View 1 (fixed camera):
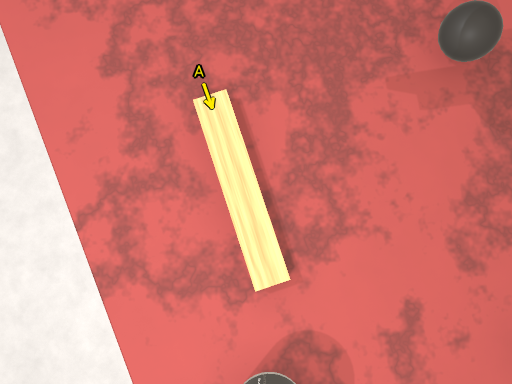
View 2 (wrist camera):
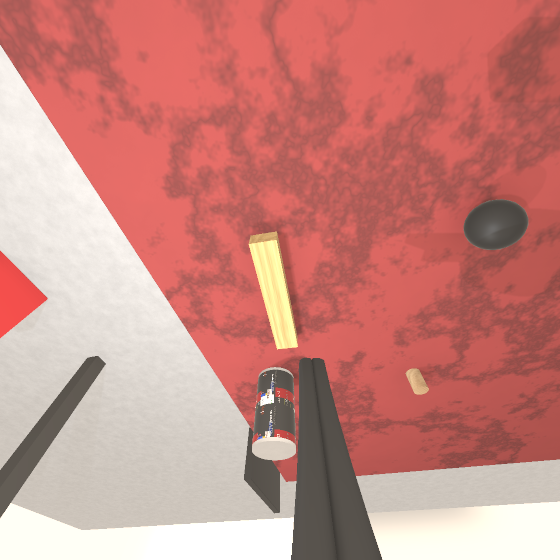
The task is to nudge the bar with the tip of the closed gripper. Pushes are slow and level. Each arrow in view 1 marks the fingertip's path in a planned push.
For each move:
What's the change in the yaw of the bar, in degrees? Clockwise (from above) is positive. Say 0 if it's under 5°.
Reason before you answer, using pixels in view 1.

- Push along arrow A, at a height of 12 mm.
Center of mass: (240, 188)
Path: (203, 84) to (212, 107)
The line of the push goes through the center of mass.
That leaves almost no lever to turn it.
Answer: 0
